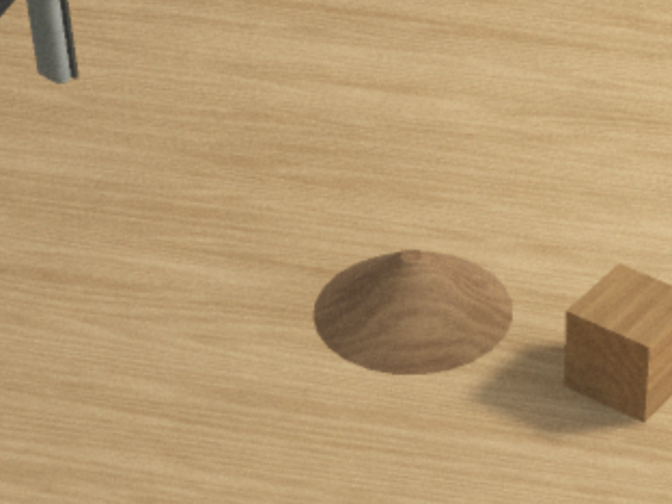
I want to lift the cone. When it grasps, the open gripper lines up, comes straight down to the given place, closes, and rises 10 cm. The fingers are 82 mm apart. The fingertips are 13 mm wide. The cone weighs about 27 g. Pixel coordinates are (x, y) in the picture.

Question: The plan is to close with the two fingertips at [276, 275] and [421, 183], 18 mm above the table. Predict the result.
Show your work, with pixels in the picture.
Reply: Way in: clear.
Between the pads: nothing. They close 13 mm short of it.
Answer: The fingers miss it, and close on air.
